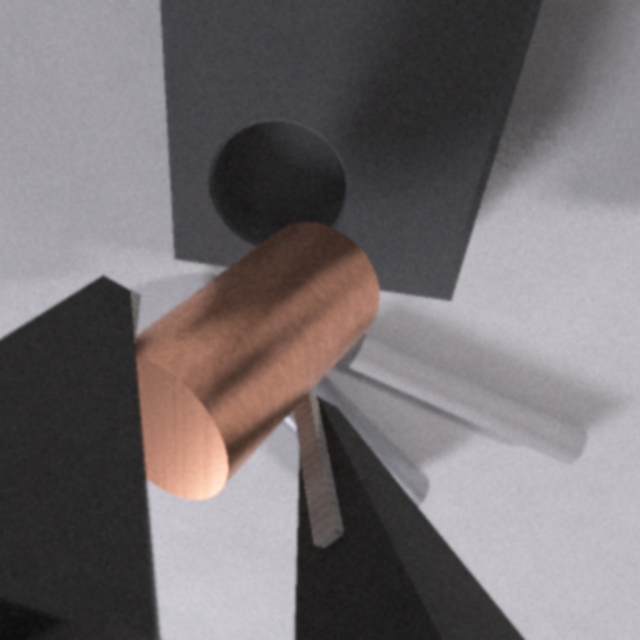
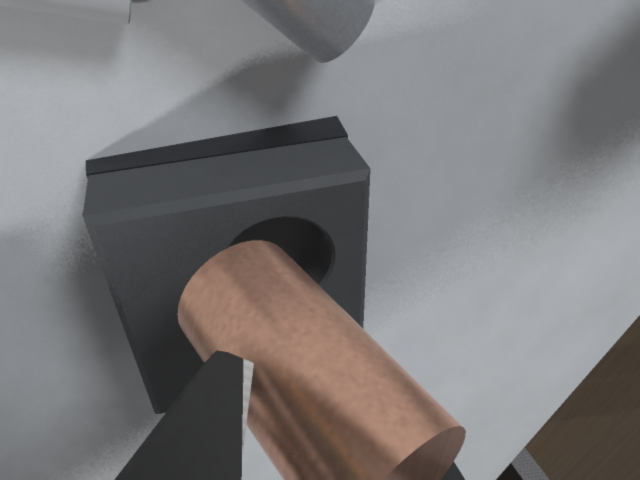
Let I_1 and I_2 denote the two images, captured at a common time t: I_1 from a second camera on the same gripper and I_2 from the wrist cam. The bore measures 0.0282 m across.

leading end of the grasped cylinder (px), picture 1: x=317, y=285
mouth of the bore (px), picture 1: x=277, y=189
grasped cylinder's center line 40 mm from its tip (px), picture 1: x=194, y=395
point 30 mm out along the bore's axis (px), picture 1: x=243, y=270
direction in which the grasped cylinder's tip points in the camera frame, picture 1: [0.59, -0.52, 0.63]
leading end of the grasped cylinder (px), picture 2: x=237, y=293
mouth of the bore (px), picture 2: x=279, y=266
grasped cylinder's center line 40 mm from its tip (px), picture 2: x=361, y=442
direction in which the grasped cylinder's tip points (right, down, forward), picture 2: [-0.60, -0.53, 0.61]
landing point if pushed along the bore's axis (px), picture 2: x=225, y=244
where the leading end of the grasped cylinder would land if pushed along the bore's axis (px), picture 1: x=329, y=238
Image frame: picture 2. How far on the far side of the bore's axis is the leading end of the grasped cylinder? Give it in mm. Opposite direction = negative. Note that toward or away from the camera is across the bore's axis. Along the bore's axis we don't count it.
-11.2
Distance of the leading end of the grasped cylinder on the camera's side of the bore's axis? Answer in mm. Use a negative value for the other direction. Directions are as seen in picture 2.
11.2
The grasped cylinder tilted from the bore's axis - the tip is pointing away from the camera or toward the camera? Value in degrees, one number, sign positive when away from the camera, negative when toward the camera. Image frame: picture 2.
-6.7
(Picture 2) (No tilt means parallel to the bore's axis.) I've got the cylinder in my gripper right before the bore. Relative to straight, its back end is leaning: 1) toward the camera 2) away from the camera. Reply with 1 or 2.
2
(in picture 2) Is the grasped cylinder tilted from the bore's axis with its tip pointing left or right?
left
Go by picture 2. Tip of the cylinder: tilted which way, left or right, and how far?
19.5° to the left
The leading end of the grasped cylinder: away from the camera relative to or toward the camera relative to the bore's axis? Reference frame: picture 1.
away
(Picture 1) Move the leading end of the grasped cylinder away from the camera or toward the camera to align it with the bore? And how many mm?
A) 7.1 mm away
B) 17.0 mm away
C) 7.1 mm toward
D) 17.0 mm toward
C
